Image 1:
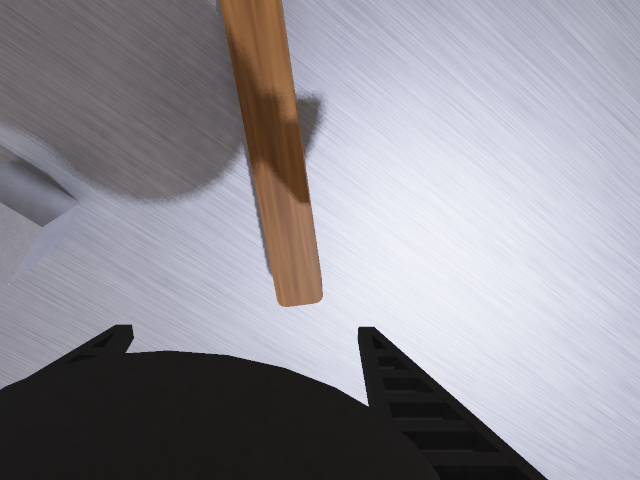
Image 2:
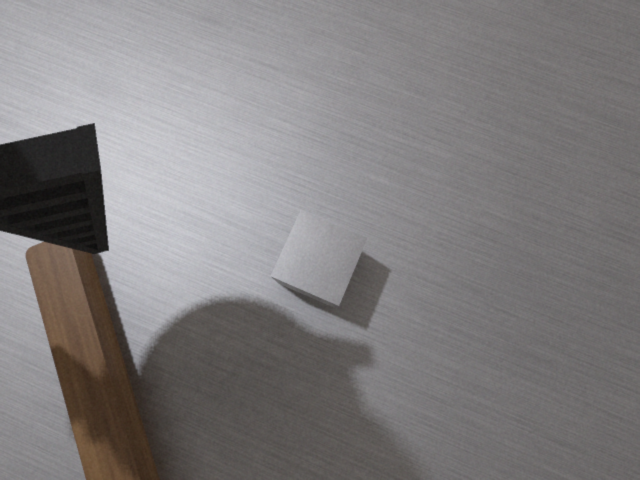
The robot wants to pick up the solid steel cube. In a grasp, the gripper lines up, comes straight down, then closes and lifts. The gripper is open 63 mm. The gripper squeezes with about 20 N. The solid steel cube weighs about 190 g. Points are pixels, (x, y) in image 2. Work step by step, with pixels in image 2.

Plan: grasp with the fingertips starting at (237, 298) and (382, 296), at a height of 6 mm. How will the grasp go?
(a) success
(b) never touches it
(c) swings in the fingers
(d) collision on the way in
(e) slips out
Way in: clear.
The fingers overlap it by 23 mm from their tips.
They meet a corner or a slope.
That's too steep for friction to hold.
Answer: e
